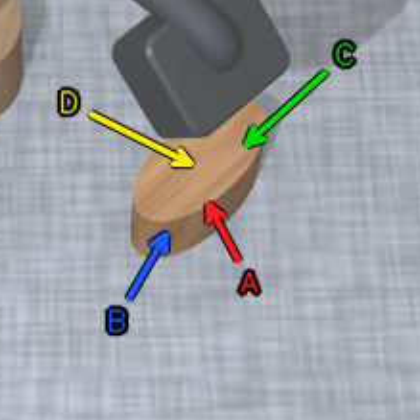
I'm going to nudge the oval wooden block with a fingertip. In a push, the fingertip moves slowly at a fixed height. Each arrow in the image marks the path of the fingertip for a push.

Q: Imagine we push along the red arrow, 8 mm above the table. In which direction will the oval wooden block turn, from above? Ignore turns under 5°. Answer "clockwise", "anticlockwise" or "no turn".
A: no turn
